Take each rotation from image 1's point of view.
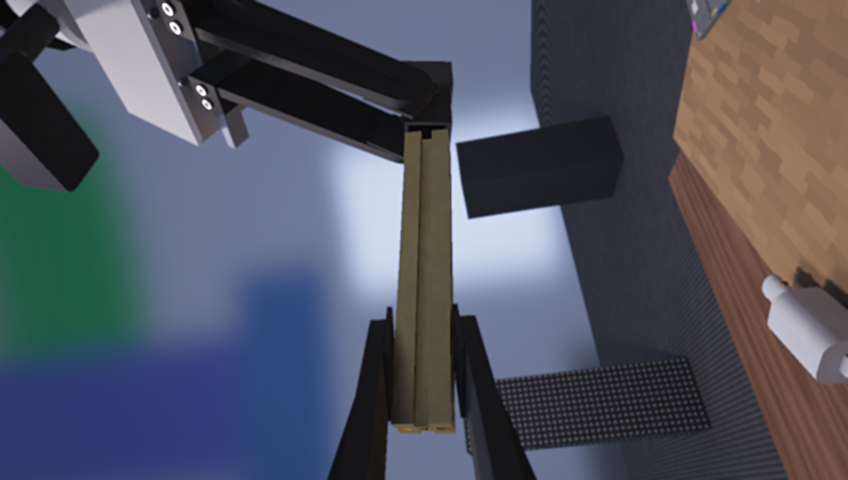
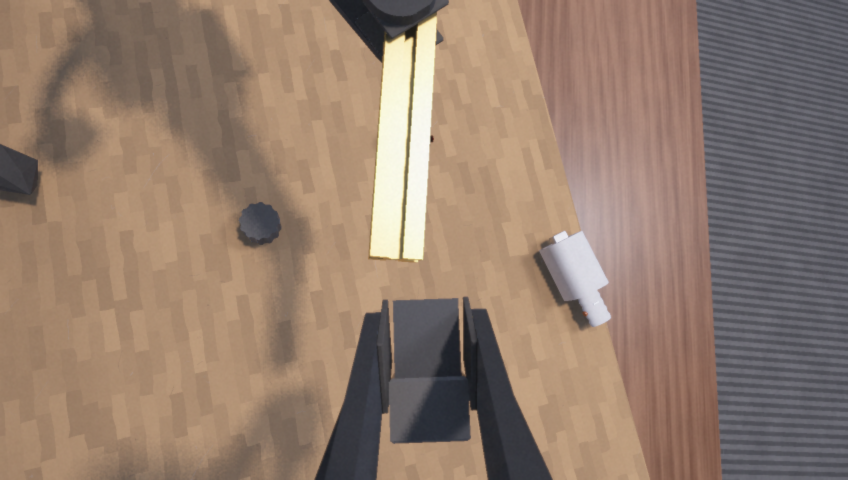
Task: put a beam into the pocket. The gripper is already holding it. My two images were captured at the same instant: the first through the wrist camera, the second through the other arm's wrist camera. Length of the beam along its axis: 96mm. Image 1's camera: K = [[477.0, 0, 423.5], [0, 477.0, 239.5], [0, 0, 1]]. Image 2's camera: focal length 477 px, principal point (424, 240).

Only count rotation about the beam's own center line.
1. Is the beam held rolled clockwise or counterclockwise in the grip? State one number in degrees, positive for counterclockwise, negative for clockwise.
7
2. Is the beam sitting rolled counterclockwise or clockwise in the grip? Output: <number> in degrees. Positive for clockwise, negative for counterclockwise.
-7
